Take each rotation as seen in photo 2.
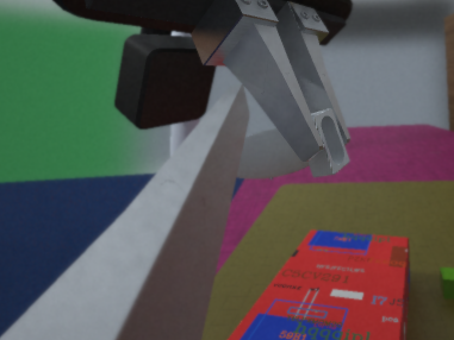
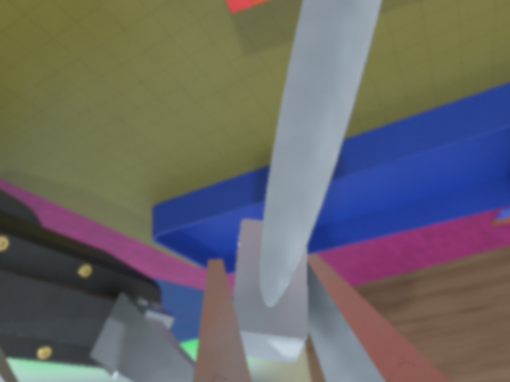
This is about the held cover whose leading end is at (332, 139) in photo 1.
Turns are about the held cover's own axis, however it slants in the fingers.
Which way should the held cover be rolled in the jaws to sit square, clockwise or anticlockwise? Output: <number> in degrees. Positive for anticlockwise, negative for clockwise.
+12
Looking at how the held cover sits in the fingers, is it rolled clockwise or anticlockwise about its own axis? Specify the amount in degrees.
12° clockwise
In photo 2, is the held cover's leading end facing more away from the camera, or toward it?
away
